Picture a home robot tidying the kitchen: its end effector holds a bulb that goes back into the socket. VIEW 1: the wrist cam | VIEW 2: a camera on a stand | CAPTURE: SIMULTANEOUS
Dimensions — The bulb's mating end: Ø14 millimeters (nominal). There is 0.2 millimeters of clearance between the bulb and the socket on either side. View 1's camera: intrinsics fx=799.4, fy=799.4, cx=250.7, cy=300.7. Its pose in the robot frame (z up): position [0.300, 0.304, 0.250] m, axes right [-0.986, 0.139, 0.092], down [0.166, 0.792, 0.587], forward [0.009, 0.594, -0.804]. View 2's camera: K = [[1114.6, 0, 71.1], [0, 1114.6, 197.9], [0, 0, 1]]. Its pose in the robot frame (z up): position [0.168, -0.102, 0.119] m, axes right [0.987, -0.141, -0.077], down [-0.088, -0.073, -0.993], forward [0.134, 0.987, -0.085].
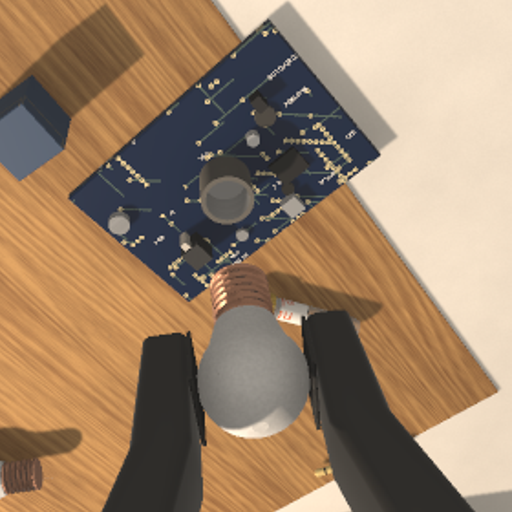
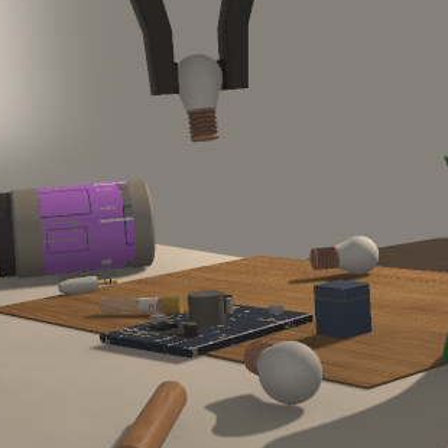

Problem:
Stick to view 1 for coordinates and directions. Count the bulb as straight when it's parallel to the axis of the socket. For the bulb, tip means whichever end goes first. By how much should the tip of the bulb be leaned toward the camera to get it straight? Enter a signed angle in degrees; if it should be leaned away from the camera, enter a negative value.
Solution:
-10°
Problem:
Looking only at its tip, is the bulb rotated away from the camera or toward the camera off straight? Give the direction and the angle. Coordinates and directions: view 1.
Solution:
Toward the camera, 10°
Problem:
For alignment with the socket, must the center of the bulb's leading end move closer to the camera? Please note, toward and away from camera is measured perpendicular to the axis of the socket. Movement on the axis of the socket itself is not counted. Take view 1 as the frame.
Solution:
no
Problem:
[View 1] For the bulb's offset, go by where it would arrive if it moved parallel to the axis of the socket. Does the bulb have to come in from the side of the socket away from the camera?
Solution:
No
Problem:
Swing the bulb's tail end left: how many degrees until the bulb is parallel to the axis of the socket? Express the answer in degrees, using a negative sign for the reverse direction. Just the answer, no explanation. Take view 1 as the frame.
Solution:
+1
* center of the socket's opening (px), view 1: (227, 200)
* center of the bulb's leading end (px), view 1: (238, 282)
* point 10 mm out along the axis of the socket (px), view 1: (229, 216)
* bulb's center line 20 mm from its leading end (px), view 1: (248, 347)
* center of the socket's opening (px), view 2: (205, 293)
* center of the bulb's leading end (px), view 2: (204, 139)
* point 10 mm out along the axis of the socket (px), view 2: (203, 273)
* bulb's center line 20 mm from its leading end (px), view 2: (199, 98)
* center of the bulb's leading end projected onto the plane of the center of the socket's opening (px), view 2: (215, 300)
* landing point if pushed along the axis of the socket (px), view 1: (218, 141)
